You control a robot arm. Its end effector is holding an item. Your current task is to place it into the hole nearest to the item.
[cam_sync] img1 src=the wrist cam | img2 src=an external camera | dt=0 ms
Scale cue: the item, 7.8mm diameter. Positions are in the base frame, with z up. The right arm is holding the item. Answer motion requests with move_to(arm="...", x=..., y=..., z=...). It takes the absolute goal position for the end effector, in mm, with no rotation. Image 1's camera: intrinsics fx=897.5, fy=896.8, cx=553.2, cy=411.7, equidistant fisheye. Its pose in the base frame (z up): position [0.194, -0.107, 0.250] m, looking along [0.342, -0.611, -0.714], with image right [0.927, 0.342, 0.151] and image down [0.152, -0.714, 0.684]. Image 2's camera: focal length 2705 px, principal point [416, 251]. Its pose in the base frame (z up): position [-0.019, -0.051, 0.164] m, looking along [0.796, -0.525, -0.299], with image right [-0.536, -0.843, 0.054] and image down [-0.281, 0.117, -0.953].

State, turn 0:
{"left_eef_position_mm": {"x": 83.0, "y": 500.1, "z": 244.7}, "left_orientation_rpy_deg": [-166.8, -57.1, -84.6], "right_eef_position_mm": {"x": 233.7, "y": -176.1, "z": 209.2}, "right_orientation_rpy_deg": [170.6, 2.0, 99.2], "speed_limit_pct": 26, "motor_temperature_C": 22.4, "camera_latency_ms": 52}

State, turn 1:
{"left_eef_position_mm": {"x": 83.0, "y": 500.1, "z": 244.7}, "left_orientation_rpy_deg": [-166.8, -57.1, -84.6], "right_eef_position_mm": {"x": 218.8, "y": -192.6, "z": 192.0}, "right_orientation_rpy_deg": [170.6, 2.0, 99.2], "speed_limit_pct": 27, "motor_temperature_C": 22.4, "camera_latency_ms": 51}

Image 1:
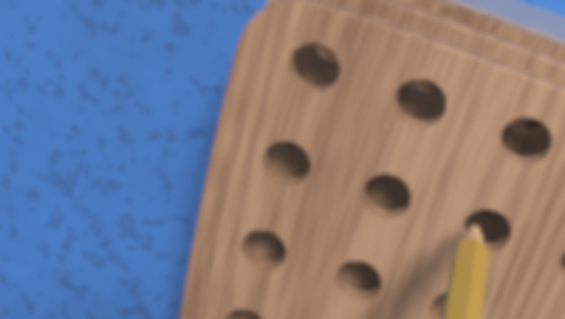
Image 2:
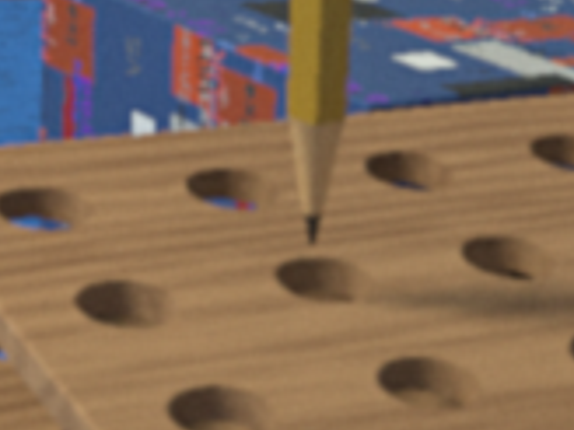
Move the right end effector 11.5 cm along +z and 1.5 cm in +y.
move_to(arm="right", x=218.8, y=-177.6, z=307.0)
